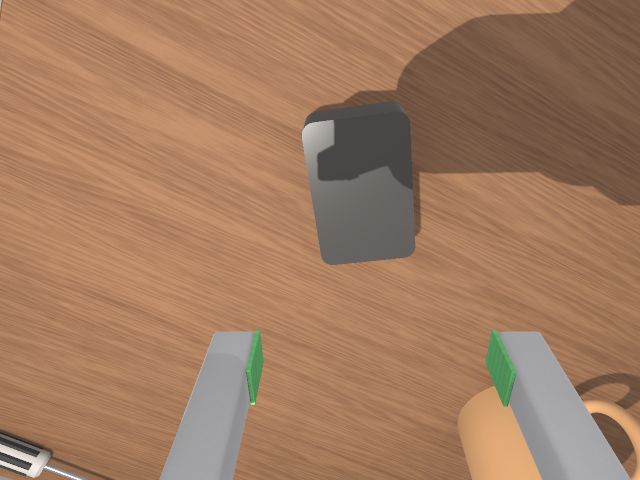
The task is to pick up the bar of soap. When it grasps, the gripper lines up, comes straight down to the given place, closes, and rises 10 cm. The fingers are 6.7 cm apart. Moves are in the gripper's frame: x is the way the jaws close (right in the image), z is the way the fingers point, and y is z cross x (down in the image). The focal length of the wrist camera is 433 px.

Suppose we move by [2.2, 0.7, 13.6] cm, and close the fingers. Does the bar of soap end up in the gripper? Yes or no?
No

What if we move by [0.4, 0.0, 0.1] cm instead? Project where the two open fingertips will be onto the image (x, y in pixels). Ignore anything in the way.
[275, 343] and [500, 343]

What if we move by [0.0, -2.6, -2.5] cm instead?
[234, 334] and [542, 334]

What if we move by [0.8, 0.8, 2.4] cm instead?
[295, 317] and [485, 317]

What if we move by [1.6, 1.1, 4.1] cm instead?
[321, 294] and [493, 294]
